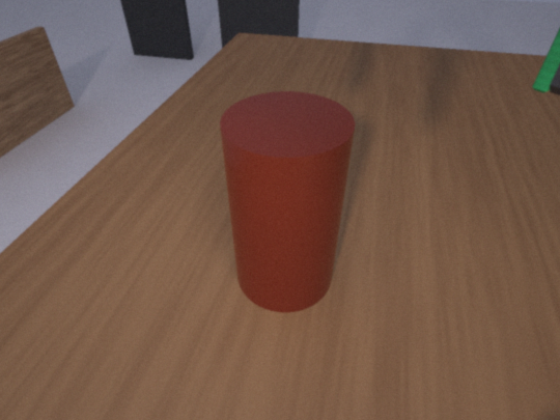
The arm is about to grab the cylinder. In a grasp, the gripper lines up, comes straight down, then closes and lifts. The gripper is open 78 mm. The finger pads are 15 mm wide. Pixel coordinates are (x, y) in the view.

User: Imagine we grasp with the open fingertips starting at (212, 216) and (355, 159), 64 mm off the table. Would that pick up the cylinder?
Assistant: Yes.
